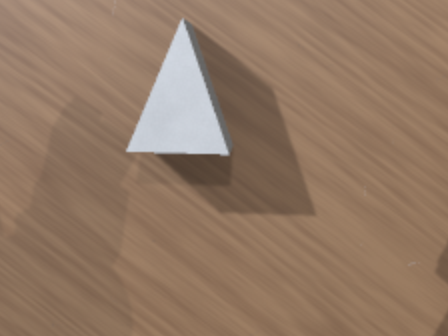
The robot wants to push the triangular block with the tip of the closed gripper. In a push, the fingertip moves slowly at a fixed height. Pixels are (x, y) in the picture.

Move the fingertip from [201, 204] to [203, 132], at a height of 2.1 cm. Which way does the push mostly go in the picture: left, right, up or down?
up

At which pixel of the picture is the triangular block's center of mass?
[184, 105]

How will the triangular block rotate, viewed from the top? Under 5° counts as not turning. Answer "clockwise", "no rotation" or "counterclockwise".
counterclockwise
